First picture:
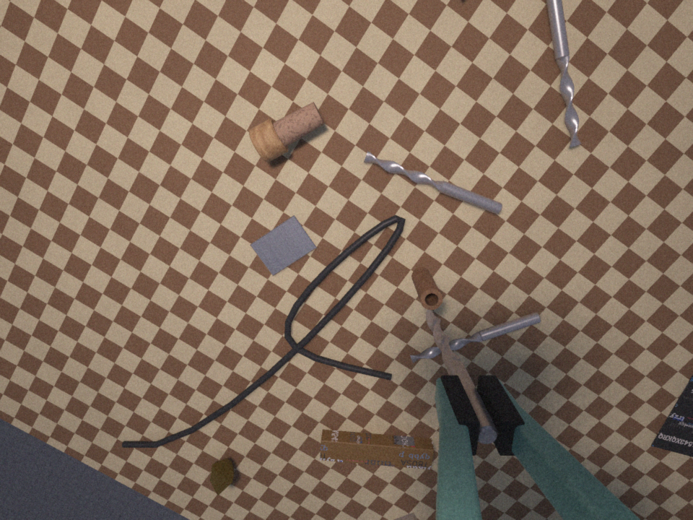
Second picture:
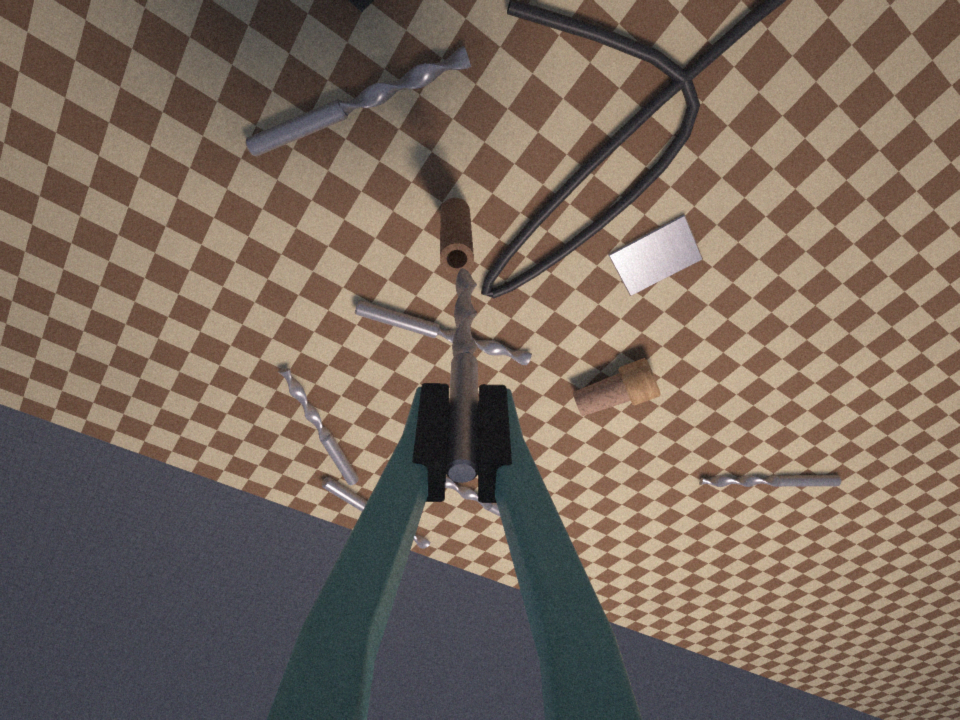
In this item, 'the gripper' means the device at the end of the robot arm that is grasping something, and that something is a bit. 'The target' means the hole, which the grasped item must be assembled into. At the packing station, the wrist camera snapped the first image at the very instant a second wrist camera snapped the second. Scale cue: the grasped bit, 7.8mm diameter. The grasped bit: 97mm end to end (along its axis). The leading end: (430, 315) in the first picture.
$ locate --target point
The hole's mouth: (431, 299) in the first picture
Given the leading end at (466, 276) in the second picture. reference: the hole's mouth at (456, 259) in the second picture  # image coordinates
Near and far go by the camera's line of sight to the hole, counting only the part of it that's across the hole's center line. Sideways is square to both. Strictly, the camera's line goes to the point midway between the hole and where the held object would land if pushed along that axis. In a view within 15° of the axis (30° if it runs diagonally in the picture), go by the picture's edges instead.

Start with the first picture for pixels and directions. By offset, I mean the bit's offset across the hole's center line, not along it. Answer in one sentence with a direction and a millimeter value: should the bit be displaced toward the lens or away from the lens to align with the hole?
It should be displaced 0.8 mm toward the lens.
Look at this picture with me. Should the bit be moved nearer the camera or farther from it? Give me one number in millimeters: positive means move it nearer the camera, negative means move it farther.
+0.8 mm
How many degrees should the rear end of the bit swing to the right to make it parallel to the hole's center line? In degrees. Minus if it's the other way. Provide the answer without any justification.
-1.4
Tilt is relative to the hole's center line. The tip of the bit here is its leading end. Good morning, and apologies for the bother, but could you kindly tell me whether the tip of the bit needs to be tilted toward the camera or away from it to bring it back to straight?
Away
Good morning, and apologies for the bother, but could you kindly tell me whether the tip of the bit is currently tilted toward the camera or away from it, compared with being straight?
Toward
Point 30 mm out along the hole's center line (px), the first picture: (440, 320)
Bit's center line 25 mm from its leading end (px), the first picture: (440, 336)
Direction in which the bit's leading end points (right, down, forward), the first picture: [0.00, -0.31, 0.95]
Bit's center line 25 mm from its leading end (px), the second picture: (465, 311)
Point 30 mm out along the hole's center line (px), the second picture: (458, 299)
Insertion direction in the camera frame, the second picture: [-0.04, -0.62, 0.79]
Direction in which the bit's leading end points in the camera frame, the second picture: [0.00, -0.59, 0.81]
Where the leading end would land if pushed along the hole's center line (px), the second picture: (465, 253)
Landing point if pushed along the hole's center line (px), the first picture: (426, 303)
